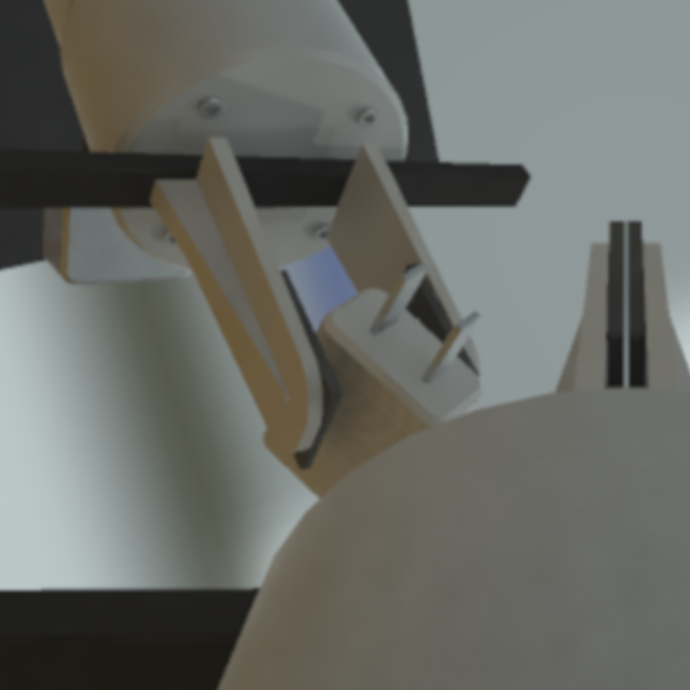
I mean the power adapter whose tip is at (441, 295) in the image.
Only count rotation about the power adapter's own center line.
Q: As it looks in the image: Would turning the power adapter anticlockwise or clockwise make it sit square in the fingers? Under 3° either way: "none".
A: clockwise
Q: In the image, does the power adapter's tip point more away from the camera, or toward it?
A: toward
